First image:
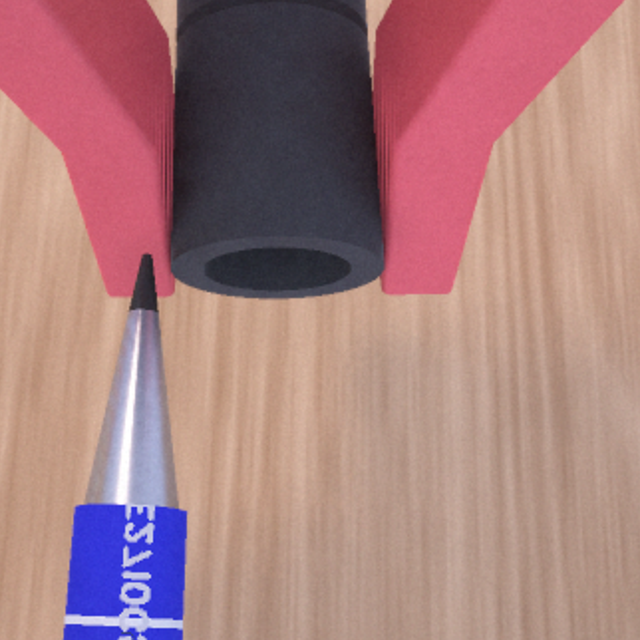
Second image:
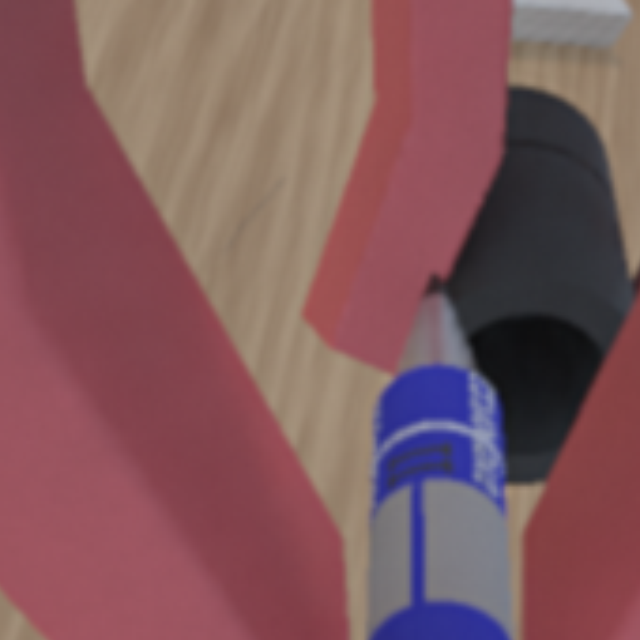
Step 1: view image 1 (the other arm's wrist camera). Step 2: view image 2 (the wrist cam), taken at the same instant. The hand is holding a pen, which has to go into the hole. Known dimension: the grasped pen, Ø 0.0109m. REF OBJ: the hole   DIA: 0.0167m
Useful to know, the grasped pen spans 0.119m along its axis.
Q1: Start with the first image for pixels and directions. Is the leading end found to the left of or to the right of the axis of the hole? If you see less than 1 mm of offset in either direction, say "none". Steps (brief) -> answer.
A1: Leading end at (147, 255), hole at (276, 270)
Gap along the axis ≈ 0.2 mm
Pushed straight in, it lands at (147, 253)
Its miss has a component of 129.6 px to the left
Scale that way ≈ 9.04 px/mm
Offset = 129.6 / 9.04 = 14.3 mm
So: left
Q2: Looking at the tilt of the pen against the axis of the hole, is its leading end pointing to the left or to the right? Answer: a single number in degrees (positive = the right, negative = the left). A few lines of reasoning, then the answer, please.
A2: Leading end at (147, 255)
30 mm back along its center line: (128, 559)
If it were straight, that would be at (136, 559)
The difference has a component of 8.0 px to the left
At about 10.54 px/mm, that's 8.0 / 10.54 = 0.8 mm
Its back end leans asin(0.8 / 30) = 2° that way, so its leading end points to the right
So: 2
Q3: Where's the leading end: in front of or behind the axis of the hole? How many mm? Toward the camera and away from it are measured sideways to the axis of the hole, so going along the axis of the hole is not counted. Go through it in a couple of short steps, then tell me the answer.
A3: The first image: leading end at (147, 255), hole at (276, 270)
The second image: leading end at (434, 277), hole at (526, 386)
Let g be the gap along the axis, d the offset away from the first image's camera, and s the offset to the right in the first image
s ≈ -14.3 mm
In the first image it looks -1.8 mm out along the axis: 0.96 g + 0.29 d + 0.02 s = -1.8
In the second image it looks -7.6 mm across the axis (right is positive): -0.62 d + 0.78 s = -7.6
Solving: g = 0.2 mm, d = -5.7 mm
So: 5.7 mm in front
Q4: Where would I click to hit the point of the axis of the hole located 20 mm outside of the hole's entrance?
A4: (281, 456)
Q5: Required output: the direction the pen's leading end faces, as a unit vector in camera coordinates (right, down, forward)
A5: [0.04, -0.89, 0.46]
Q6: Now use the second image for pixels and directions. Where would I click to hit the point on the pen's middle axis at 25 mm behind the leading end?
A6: (436, 415)
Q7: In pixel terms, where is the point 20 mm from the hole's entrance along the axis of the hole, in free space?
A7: (537, 504)
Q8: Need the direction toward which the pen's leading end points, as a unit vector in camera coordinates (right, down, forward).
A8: [0.05, -0.65, 0.76]
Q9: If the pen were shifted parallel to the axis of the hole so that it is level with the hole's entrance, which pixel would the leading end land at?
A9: (434, 276)
